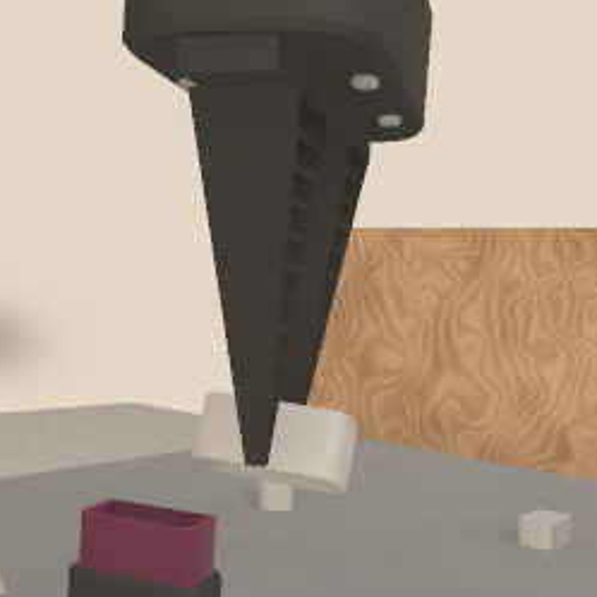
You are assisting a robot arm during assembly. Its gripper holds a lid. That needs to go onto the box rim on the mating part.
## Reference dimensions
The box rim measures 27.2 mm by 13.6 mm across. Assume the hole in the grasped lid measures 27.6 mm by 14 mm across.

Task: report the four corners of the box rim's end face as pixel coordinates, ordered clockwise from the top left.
(77, 510), (109, 498), (219, 516), (193, 531)
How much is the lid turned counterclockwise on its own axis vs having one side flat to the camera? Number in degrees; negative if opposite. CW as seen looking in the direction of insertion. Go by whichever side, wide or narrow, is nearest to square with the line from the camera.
-14.4
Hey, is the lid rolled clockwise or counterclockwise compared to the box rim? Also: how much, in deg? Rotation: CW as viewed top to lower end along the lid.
4.0° counterclockwise
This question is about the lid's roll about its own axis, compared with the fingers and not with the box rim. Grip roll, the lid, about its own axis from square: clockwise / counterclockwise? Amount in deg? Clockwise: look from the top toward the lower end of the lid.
0.6° clockwise
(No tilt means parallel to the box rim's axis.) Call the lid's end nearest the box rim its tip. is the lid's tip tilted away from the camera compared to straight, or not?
no
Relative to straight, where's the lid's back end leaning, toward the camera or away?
It's leaning away from the camera.
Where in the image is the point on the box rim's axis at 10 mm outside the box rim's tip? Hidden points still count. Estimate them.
(151, 467)
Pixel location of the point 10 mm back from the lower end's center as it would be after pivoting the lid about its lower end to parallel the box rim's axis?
(271, 429)
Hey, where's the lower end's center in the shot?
(268, 475)
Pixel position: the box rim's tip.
(149, 513)
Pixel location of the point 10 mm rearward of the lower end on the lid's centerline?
(277, 430)
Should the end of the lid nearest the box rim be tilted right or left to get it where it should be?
right
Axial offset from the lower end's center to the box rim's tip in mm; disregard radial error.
10 mm
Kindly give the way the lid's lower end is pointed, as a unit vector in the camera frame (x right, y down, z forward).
[-0.22, 0.94, -0.26]
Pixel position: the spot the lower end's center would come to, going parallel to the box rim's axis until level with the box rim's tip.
(265, 519)
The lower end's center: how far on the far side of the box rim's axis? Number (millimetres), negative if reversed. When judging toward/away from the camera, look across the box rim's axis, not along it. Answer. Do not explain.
1
